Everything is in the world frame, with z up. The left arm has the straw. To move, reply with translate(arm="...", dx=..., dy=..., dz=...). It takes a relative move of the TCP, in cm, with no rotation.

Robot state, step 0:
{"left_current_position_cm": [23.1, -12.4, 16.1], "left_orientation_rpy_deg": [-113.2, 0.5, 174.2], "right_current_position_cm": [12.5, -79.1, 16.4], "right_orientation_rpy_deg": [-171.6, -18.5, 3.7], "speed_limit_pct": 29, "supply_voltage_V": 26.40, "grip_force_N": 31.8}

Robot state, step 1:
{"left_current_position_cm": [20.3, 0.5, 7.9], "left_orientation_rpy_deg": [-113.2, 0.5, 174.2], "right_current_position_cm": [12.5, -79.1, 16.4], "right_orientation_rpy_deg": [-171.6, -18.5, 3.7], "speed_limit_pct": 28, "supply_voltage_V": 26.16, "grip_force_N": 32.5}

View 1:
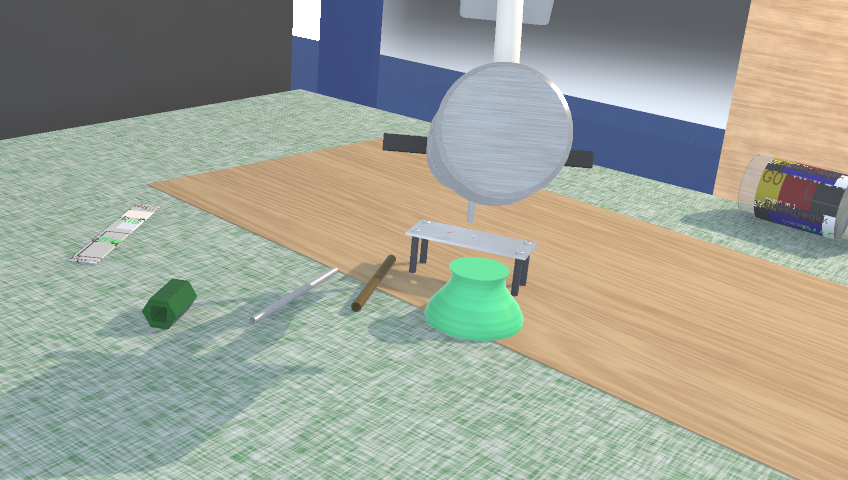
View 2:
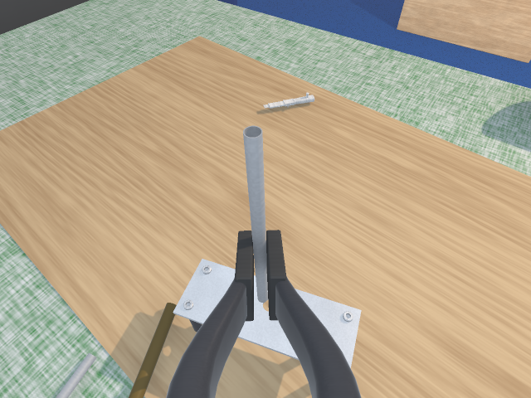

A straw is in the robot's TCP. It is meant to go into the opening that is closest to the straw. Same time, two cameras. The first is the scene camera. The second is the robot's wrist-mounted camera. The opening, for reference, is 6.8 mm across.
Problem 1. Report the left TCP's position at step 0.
[23.1, -12.4, 16.1]

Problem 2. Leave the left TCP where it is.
translate(arm="left", dx=0.0, dy=0.0, dz=0.0)
